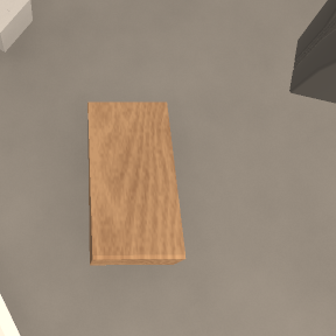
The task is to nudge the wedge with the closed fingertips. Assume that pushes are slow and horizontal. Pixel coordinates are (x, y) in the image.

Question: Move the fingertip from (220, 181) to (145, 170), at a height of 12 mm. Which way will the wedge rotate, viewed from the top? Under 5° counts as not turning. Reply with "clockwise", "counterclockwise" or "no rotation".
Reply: counterclockwise

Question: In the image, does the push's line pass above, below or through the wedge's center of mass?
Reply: Above it

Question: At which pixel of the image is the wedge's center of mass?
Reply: (132, 200)

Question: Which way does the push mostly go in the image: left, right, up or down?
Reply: left
